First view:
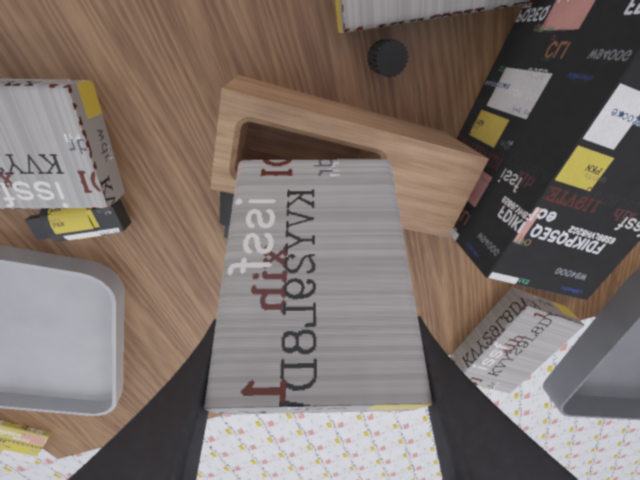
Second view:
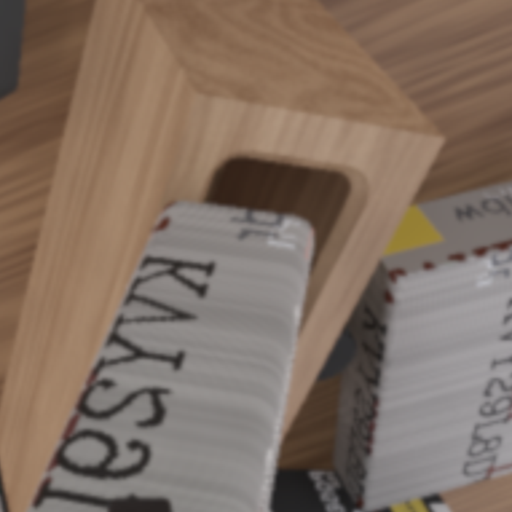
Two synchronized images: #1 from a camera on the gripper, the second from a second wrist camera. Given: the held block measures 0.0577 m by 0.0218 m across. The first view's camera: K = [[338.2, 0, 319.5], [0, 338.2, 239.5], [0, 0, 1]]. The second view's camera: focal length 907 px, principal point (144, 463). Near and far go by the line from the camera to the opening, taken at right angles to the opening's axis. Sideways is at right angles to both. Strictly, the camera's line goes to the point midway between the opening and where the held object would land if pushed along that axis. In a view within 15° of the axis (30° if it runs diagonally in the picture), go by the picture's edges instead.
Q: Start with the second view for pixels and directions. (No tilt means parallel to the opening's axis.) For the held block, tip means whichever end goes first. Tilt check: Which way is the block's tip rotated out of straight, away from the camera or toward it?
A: The tip is rotated 15.4° away from the camera.
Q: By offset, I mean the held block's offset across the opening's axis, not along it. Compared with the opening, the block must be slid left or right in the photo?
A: Right
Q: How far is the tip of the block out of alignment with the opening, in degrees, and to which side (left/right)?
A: 24.3 degrees, right
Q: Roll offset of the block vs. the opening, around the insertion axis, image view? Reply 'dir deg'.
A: ccw 15.7
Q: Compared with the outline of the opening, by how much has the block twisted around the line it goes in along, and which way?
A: Anticlockwise, 15.7°.
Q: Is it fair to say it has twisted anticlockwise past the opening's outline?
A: Yes
